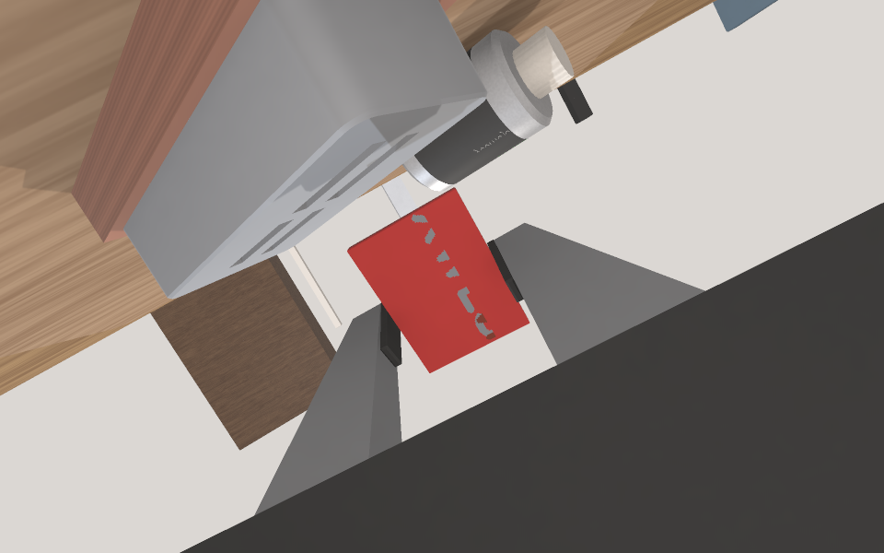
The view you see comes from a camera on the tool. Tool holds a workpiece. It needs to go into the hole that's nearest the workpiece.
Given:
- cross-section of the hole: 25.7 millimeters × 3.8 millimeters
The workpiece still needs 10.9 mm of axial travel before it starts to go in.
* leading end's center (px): (400, 218)
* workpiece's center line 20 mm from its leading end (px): (451, 302)
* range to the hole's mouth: 8.8 cm
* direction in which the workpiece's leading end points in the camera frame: [-0.49, -0.81, -0.31]
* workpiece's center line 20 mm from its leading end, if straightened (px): (451, 308)
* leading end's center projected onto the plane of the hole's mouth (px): (370, 168)
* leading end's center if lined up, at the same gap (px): (397, 220)

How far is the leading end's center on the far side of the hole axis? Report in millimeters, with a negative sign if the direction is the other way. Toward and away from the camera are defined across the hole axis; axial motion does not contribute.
0

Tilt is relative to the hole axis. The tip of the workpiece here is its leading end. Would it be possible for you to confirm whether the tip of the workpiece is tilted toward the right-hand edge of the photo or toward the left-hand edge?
It is tilted toward the left-hand edge.

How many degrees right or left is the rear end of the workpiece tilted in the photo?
2° right.

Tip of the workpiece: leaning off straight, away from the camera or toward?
Toward

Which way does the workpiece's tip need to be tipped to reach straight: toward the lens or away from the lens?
Away from the lens, by 13°.

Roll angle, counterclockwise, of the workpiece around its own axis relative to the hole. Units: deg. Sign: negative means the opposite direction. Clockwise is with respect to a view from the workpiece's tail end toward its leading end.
-31

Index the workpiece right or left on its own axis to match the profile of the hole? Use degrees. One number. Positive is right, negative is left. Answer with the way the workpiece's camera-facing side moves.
-31
